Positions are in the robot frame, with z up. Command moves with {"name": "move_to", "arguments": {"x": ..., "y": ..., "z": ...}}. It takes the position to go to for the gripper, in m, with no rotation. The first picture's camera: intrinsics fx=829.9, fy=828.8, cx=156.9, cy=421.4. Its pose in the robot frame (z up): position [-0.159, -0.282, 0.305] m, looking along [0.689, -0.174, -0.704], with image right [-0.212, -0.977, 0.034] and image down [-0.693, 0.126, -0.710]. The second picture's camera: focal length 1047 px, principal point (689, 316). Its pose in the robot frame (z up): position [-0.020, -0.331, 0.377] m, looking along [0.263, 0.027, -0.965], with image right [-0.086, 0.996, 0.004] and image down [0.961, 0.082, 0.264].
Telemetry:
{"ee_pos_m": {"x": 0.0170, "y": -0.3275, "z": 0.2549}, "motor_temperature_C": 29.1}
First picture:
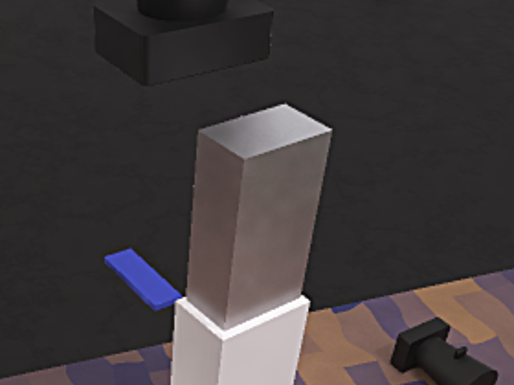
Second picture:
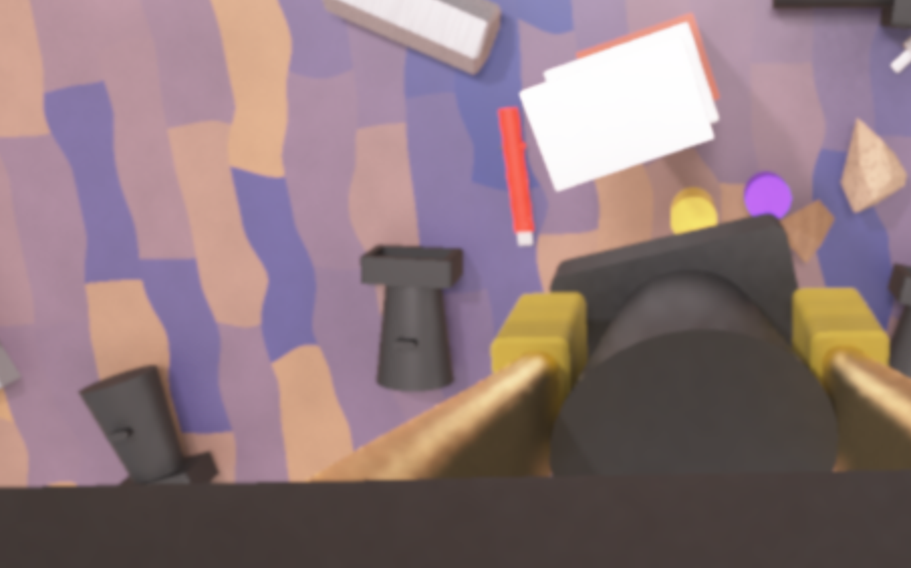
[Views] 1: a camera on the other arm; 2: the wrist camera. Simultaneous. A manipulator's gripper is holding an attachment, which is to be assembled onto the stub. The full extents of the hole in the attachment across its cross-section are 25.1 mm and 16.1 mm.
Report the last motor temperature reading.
29.1 C
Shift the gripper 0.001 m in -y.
{"name": "move_to", "arguments": {"x": 0.0170, "y": -0.3285, "z": 0.2549}}
